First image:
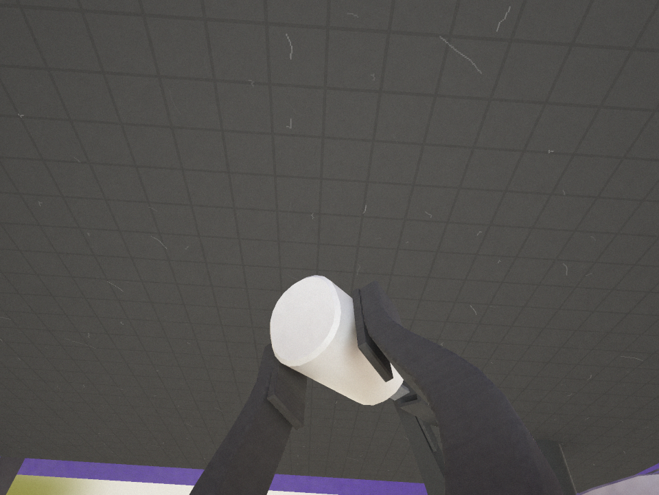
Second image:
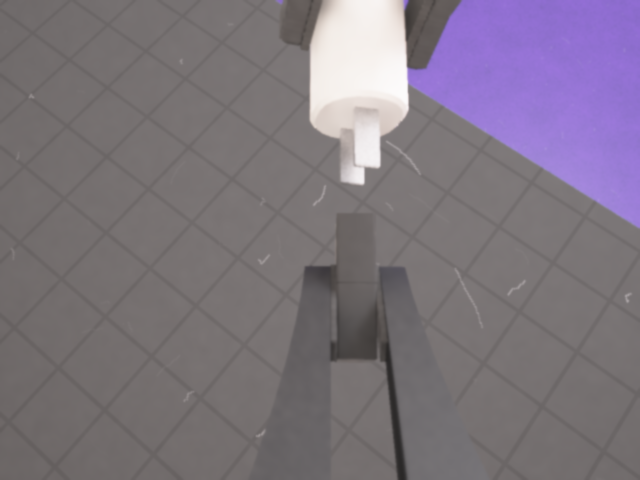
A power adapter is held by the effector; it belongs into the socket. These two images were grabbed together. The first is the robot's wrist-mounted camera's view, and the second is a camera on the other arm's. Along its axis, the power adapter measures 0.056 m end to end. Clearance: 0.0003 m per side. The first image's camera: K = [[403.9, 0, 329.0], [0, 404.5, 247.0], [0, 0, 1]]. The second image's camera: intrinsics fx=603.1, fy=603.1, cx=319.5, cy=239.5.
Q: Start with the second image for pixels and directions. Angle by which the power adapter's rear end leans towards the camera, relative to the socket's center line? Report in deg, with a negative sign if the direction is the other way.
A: -1
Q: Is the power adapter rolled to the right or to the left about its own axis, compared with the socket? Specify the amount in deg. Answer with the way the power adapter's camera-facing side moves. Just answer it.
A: 14° right
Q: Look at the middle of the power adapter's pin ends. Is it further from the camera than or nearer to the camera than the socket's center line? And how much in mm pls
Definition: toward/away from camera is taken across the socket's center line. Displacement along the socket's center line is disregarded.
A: 2.4 mm nearer
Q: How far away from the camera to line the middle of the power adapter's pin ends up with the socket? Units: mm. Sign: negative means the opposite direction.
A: +2.4
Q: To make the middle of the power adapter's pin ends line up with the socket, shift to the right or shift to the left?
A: left
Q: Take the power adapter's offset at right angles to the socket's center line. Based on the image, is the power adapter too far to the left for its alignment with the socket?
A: No
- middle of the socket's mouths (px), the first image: (405, 382)
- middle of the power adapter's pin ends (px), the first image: (395, 378)
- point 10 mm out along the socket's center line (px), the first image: (393, 374)
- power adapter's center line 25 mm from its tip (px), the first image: (359, 355)
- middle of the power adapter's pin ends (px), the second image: (359, 176)
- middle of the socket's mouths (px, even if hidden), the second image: (354, 222)
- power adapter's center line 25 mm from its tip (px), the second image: (357, 87)
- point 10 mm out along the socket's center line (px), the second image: (354, 185)
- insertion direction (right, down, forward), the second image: [-0.01, 0.97, -0.24]
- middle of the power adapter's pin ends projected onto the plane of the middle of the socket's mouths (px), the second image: (359, 220)
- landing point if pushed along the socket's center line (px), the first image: (409, 387)
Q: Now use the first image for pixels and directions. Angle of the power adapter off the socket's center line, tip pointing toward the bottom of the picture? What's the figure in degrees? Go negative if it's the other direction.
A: +1
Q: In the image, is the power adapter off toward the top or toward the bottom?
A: Bottom
